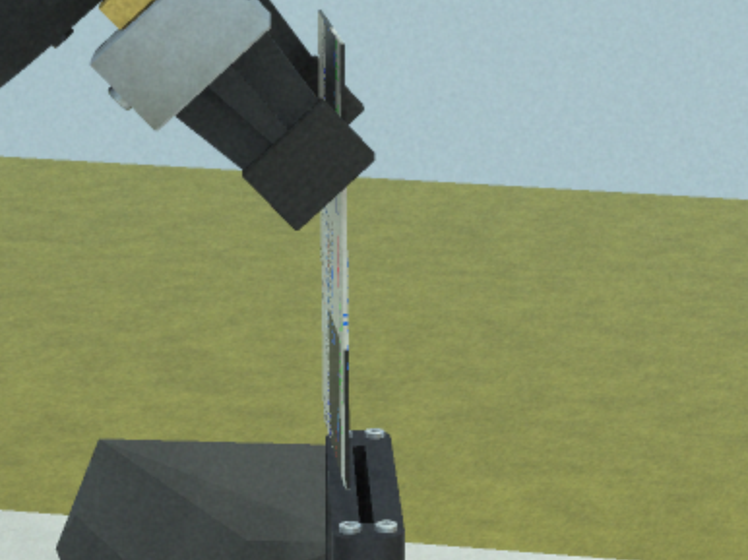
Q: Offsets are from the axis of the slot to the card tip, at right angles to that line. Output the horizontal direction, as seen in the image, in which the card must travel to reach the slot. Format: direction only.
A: right
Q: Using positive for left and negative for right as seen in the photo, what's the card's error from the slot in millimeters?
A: +5.3 mm
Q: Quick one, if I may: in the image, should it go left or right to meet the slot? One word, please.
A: right
